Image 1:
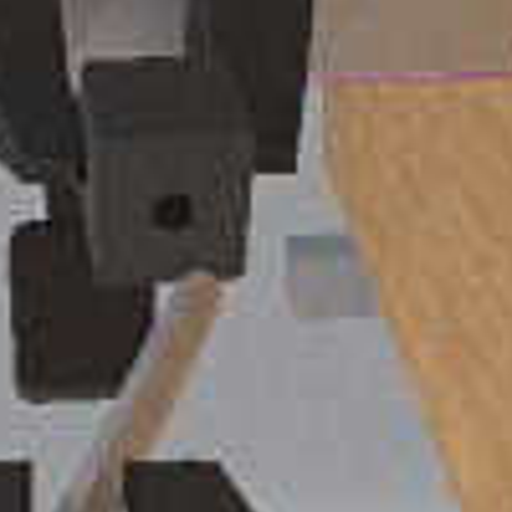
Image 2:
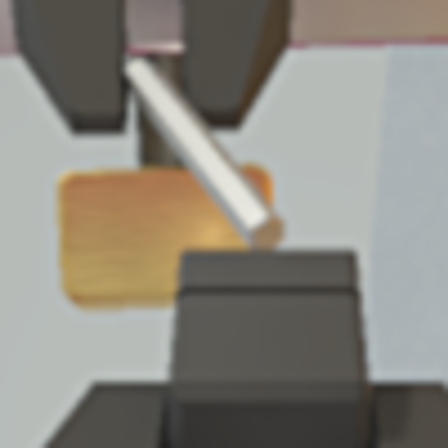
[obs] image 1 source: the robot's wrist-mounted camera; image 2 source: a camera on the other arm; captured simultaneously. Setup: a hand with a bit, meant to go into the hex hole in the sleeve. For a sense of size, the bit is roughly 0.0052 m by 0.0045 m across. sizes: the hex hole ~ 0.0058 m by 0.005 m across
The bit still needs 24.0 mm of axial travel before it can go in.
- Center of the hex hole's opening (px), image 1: x=173, y=211
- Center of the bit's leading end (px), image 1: x=202, y=289
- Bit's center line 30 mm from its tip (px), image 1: x=124, y=443
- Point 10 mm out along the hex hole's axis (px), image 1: x=184, y=252
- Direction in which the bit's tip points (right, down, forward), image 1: [0.31, -0.60, 0.74]
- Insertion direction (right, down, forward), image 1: [-0.07, -0.64, 0.77]
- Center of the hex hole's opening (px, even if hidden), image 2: x=268, y=325
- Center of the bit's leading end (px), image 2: x=267, y=235
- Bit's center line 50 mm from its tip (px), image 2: x=142, y=78
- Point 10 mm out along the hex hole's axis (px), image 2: x=268, y=274
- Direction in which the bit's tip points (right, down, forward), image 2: [0.37, 0.58, -0.73]
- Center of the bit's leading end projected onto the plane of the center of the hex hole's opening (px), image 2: x=267, y=350
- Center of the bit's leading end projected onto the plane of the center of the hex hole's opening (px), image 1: x=173, y=185
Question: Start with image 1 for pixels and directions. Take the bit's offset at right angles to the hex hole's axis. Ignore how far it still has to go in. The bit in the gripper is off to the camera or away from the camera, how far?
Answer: To the camera, 3.2 mm.
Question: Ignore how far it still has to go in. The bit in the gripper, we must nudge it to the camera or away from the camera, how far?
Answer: Away from the camera, 3.2 mm.
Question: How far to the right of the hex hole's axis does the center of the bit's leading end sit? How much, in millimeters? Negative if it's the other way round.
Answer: +0.8
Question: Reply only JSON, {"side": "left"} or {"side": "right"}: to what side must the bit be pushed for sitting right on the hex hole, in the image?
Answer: {"side": "left"}
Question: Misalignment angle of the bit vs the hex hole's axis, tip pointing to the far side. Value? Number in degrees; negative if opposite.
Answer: +7.4
